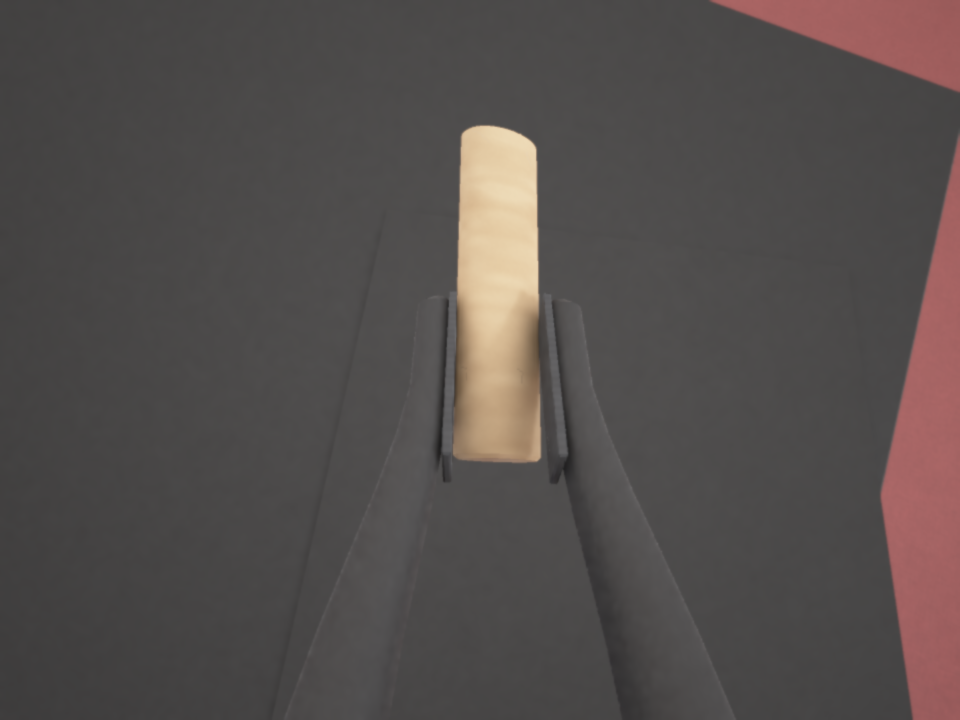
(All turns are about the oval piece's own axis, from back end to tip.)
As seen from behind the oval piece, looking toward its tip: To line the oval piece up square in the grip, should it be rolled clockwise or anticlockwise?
Anticlockwise
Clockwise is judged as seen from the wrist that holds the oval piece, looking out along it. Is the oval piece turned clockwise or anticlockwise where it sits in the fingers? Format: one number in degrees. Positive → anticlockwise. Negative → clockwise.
-22
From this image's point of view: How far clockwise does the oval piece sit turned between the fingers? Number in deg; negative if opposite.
22
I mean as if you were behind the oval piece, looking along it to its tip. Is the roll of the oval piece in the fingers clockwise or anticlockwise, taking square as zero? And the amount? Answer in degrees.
Clockwise, 22 degrees
